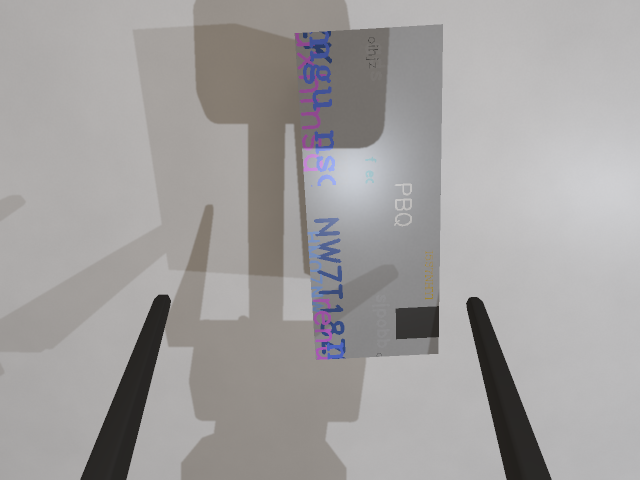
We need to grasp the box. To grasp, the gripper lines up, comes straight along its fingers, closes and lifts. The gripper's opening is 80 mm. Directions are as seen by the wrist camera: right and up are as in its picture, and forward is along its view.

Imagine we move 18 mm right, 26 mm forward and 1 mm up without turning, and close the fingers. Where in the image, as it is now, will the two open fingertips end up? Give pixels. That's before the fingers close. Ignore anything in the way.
[252, 284] and [495, 286]

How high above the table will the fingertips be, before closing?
75 mm

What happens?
It's held firmly, and lifts cleanly.
